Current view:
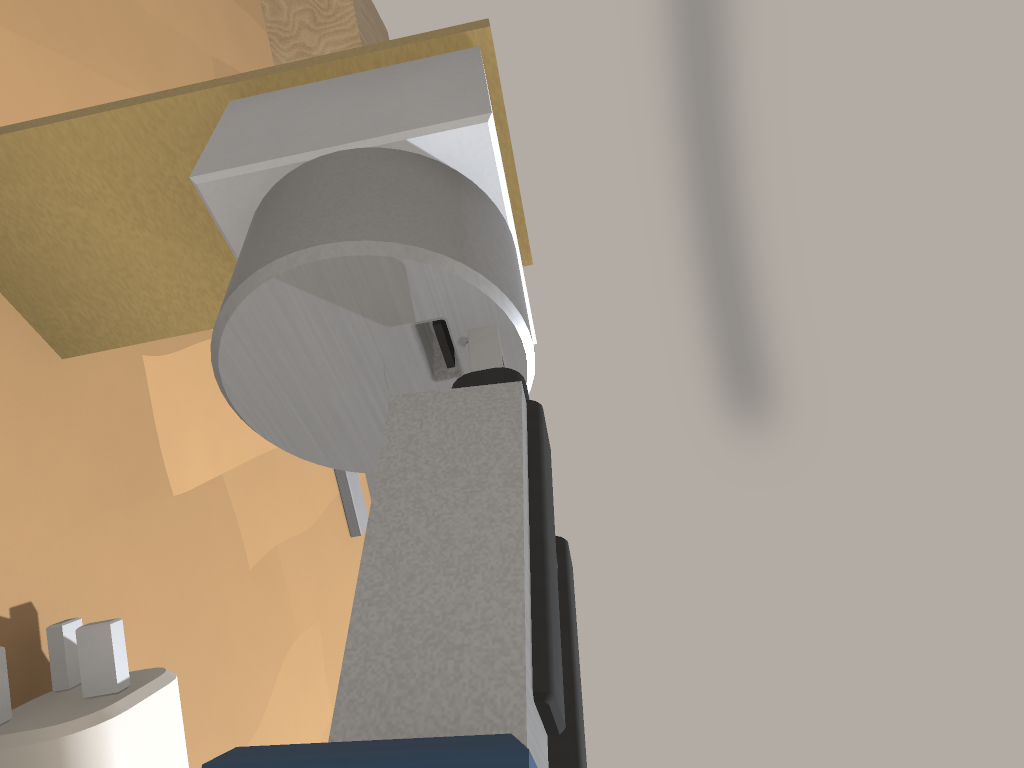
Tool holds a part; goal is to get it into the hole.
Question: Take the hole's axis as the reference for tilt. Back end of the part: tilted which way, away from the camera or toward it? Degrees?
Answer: Toward the camera, 2.1°
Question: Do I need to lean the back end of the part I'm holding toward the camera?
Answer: No.
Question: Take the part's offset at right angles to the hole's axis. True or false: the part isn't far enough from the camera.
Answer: True
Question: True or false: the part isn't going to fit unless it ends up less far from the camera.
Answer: False
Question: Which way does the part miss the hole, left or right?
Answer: right
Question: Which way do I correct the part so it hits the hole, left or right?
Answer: left
